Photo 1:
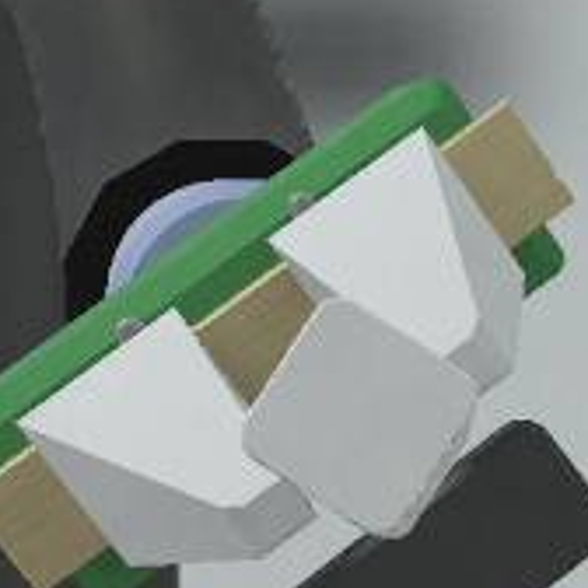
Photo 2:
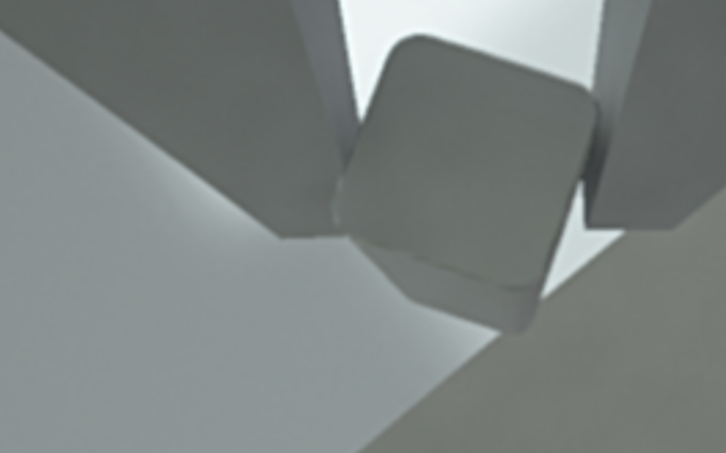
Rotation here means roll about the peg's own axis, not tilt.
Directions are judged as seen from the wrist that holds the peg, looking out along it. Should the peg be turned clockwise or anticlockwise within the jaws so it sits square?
anticlockwise
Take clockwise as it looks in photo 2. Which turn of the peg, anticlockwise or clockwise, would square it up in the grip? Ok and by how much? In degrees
20.5° anticlockwise
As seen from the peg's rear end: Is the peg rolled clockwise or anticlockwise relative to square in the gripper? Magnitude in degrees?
20.5° clockwise
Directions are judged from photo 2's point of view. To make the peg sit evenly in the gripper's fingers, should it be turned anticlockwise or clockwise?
anticlockwise
